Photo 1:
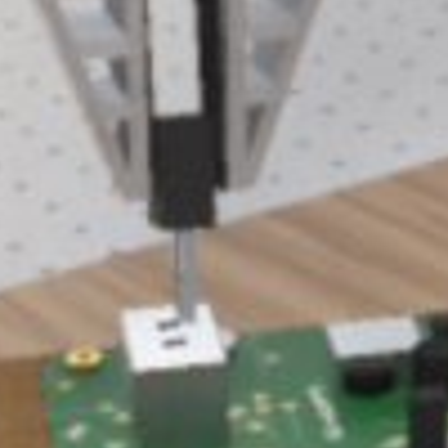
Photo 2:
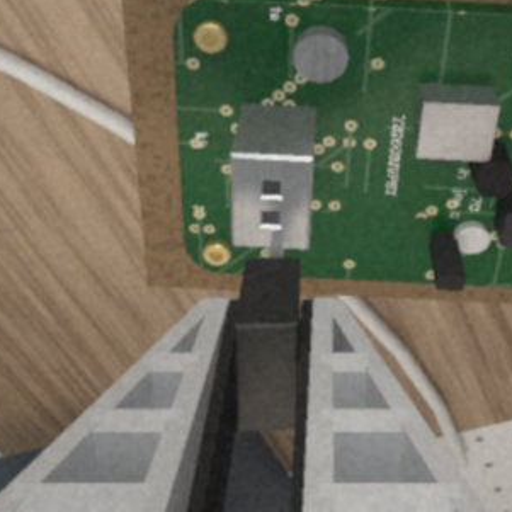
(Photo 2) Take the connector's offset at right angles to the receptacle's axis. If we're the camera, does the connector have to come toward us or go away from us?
toward us
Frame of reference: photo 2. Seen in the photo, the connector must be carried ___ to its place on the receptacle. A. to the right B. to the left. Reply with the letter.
B
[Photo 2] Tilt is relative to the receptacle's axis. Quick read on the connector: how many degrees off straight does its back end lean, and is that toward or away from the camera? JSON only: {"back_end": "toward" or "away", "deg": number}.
{"back_end": "toward", "deg": 17}
